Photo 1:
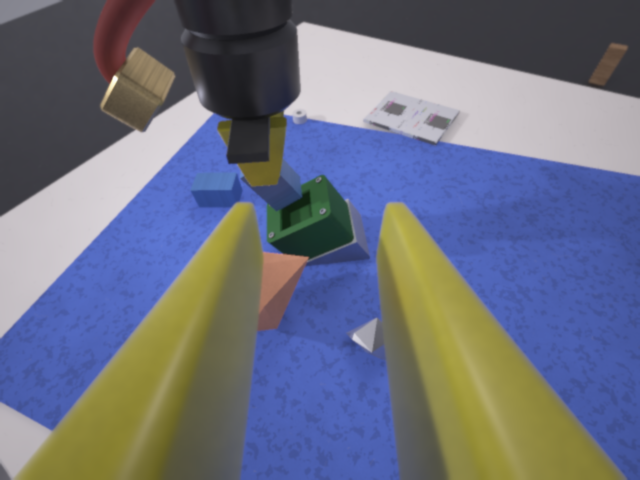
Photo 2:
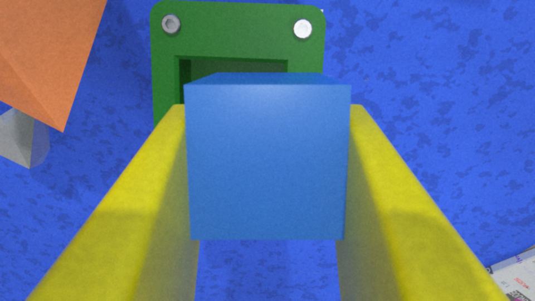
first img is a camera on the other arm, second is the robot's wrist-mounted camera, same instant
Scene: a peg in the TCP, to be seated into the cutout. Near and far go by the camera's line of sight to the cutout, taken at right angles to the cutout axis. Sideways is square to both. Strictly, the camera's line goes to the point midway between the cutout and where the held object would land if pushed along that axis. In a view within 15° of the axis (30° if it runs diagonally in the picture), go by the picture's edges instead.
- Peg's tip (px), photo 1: (288, 193)
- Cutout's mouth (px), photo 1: (295, 209)
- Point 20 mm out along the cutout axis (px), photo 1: (279, 194)
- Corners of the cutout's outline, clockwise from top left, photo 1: (280, 204), (308, 190), (311, 216), (281, 230)
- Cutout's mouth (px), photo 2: (229, 114)
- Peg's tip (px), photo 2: (267, 122)
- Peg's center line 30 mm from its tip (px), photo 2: (267, 152)
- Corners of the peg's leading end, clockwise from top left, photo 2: (216, 72), (318, 72), (315, 169), (219, 169)
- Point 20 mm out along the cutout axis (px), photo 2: (215, 131)
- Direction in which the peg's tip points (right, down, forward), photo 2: [0.00, -0.23, 0.97]
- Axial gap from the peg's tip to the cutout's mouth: 8 mm
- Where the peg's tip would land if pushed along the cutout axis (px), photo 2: (269, 116)
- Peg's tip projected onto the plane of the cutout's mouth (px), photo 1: (294, 200)
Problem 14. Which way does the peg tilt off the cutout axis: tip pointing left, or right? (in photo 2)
Left
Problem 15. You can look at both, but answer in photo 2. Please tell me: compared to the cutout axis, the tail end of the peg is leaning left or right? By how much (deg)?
Right, 4°
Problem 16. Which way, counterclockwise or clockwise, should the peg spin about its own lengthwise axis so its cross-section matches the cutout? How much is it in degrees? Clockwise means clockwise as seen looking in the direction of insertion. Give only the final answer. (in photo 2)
Clockwise, 2°
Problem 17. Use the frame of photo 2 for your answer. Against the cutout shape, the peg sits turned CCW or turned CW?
CCW
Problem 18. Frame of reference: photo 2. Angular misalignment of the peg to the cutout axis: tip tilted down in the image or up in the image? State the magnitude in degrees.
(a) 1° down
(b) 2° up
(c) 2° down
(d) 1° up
c
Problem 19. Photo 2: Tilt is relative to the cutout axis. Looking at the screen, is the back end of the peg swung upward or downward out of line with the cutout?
upward
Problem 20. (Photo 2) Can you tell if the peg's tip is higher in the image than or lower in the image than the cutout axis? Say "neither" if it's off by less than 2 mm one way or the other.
neither
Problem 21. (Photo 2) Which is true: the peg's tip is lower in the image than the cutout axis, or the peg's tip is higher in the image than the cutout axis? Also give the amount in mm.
0 mm
